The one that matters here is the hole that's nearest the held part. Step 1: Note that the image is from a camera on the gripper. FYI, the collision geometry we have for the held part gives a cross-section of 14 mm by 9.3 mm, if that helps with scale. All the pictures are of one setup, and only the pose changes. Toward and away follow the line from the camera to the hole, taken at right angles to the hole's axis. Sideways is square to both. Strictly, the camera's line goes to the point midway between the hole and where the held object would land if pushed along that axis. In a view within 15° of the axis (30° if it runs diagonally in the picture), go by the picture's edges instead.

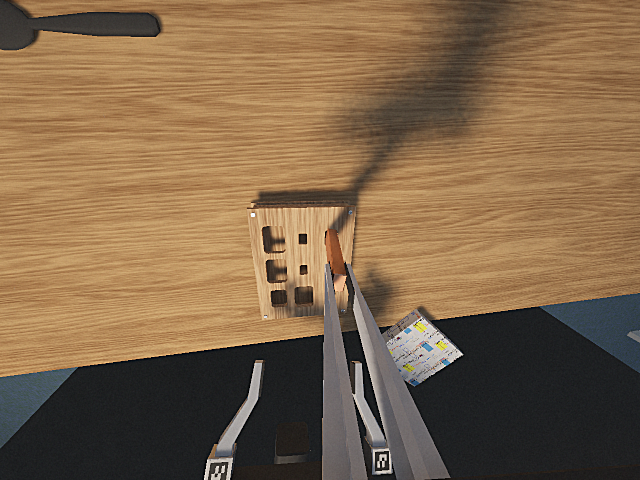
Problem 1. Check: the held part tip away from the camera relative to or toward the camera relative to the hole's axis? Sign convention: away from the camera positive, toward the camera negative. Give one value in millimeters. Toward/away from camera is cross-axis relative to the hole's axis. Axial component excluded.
-3.2

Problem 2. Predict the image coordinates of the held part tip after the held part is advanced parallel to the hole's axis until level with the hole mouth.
[330, 234]

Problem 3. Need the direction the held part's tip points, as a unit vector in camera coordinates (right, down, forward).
[-0.02, -0.42, 0.91]

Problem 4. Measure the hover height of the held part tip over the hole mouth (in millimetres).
0.7 mm

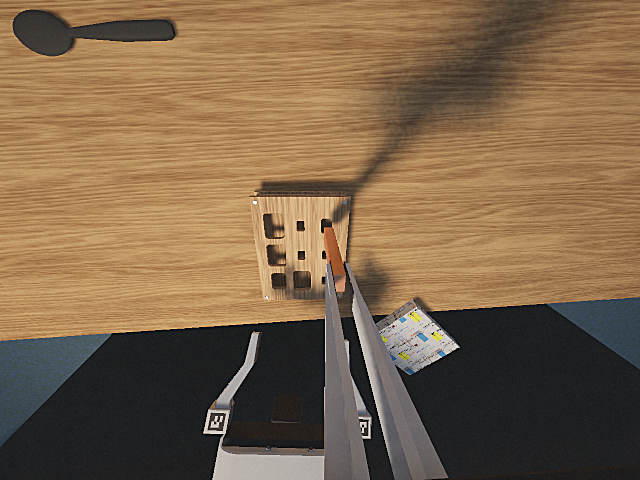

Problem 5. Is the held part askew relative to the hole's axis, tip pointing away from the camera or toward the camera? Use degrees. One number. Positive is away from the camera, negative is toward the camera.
0

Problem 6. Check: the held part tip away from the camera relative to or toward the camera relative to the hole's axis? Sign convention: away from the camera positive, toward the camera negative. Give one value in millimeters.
0.0

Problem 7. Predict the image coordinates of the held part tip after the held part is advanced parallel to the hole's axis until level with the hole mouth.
[326, 226]

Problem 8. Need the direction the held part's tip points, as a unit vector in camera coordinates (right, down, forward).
[-0.05, -0.44, 0.90]

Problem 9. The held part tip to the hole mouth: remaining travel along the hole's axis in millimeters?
Hard to tell from this far: about 11 to 35 mm. A closer look would settle it.

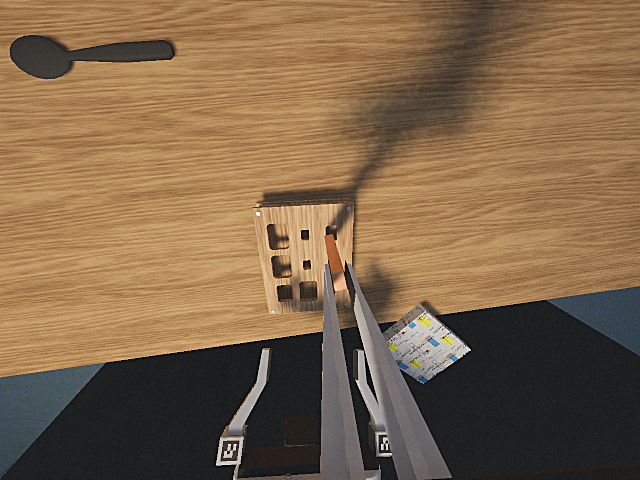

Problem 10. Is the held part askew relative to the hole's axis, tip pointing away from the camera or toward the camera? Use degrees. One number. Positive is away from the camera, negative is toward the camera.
5

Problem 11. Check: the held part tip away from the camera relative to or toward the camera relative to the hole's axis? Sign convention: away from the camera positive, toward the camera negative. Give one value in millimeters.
0.9

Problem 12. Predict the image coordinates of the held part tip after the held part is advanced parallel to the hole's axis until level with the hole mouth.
[327, 235]

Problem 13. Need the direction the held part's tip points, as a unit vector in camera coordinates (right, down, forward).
[-0.03, -0.33, 0.94]

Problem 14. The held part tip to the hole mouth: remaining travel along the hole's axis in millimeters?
Hard to tell from this far: about 6 to 29 mm. A closer look would settle it.

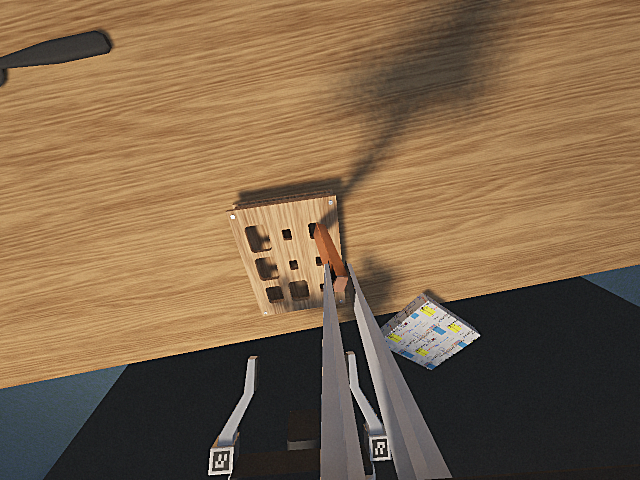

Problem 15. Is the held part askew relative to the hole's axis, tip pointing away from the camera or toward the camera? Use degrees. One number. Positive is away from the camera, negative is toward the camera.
-4

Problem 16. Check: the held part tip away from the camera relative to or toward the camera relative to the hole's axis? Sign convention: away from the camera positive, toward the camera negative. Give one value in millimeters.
-0.4

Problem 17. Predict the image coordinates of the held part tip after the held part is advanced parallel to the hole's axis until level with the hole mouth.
[319, 229]

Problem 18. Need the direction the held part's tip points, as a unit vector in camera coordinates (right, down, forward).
[-0.18, -0.50, 0.85]

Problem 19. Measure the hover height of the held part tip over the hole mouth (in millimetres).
0.8 mm

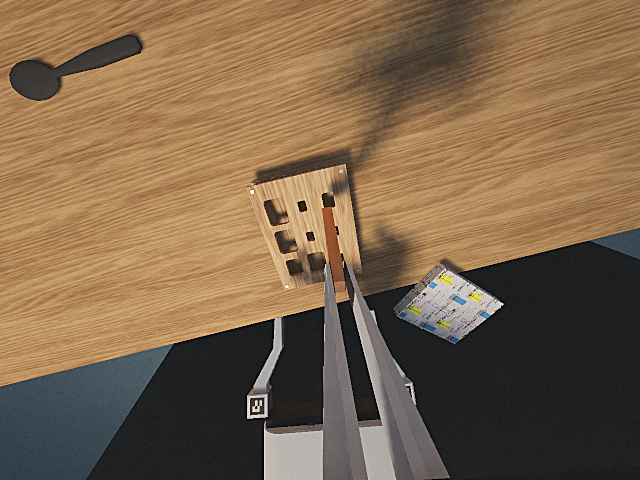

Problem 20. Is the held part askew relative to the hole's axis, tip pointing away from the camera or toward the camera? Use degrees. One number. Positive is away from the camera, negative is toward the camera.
-20

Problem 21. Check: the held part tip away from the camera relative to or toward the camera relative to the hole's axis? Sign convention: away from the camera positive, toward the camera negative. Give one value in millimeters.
2.6

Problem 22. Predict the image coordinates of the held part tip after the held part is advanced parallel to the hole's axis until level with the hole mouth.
[324, 204]

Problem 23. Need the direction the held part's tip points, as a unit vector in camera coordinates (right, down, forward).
[-0.08, -0.73, 0.68]

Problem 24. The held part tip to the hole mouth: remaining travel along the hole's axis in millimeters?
Hard to tell from this far: about 20 to 43 mm. A closer look would settle it.

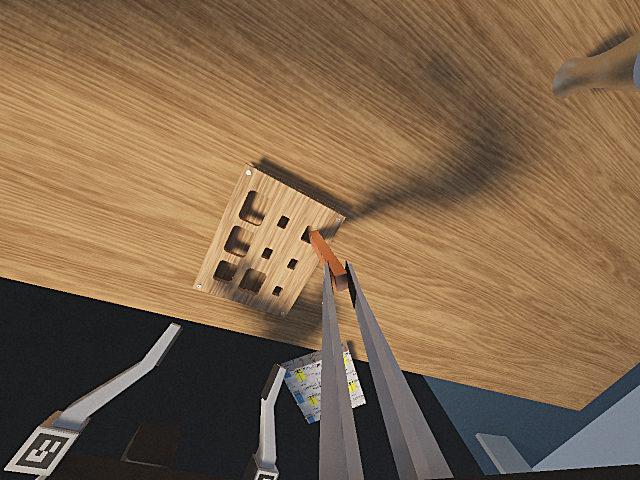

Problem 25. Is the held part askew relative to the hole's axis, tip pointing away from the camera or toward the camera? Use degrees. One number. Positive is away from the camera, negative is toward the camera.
-4

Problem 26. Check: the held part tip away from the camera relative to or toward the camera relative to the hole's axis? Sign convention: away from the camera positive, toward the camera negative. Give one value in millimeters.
3.3

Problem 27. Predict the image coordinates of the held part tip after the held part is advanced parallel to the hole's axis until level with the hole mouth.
[313, 236]

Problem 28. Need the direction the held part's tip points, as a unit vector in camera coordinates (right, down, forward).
[-0.26, -0.39, 0.88]

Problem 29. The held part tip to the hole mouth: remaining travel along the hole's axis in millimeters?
Hard to tell from this far: about 0 to 14 mm. A closer look would settle it.

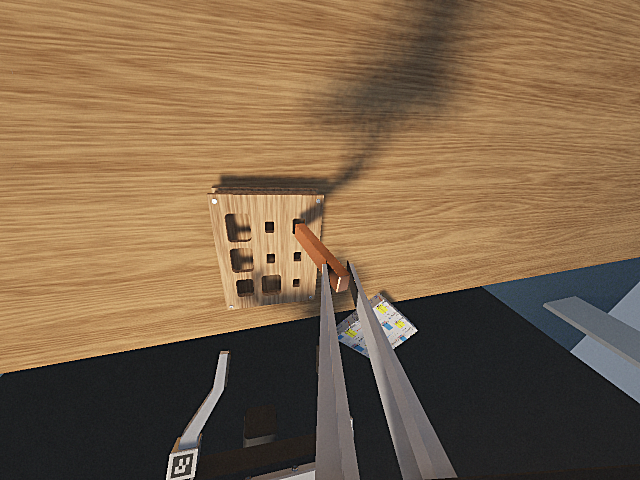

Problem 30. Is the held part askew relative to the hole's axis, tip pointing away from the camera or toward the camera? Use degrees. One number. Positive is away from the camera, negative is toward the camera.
-7

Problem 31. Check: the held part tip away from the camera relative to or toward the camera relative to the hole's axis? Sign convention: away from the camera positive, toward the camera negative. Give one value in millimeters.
-1.8

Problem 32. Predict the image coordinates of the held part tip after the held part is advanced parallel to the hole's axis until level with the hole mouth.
[297, 225]

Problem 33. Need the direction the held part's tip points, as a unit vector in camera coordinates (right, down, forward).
[-0.45, -0.49, 0.75]

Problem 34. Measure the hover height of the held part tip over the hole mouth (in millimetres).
11.0 mm

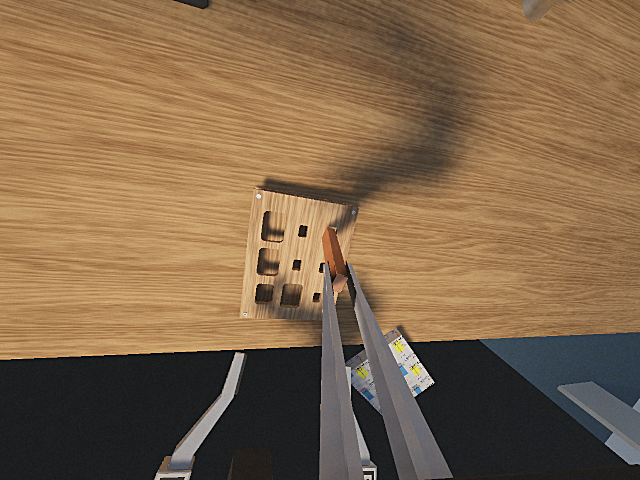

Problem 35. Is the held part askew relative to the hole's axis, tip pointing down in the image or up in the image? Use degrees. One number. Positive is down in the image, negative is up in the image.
-8

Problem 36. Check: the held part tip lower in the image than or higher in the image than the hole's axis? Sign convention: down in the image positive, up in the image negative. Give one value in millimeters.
-2.2

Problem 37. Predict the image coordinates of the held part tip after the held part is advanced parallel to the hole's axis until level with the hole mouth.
[327, 233]

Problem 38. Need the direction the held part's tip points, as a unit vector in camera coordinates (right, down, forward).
[-0.05, -0.44, 0.90]

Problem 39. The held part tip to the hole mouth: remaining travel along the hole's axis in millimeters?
Hard to tell from this far: about 0 to 15 mm. A closer look would settle it.
